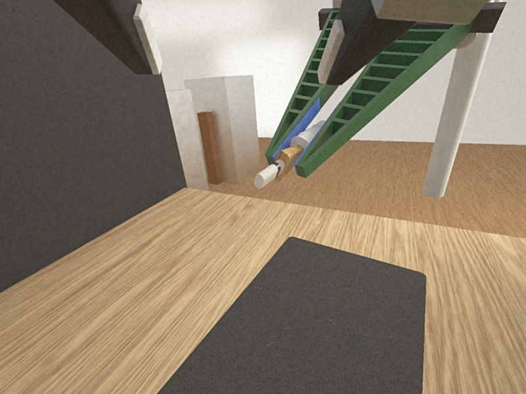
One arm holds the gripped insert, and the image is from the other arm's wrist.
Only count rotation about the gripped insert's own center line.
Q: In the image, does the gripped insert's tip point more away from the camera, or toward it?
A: toward

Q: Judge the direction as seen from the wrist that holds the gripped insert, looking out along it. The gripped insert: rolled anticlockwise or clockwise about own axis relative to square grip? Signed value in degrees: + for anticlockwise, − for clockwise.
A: 19

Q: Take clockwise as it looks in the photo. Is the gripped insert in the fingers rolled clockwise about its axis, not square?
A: yes

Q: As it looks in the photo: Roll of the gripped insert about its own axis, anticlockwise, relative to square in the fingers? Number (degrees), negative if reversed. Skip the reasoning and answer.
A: -19

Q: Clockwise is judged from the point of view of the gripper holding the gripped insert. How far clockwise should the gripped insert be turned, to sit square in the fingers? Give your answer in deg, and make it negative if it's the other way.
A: 19
